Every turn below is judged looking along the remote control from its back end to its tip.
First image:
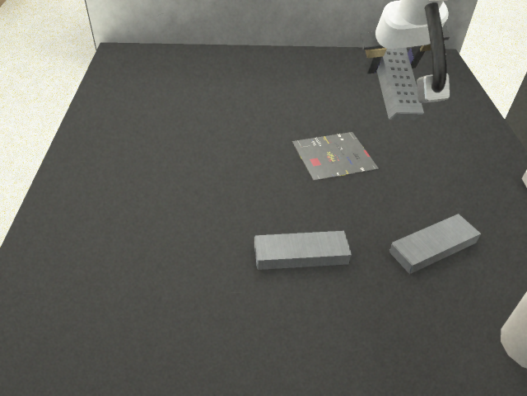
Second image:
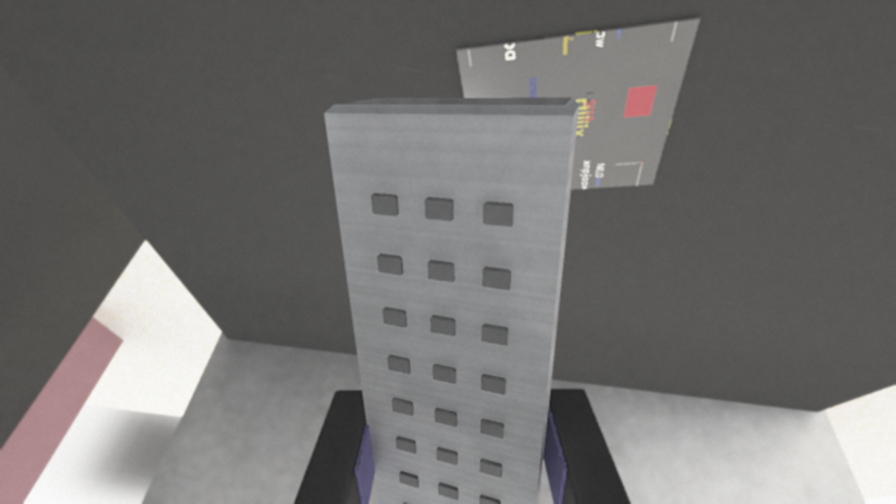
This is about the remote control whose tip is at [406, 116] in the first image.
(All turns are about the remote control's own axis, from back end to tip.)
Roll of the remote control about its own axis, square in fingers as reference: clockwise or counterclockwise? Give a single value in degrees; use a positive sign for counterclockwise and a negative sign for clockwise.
17.8
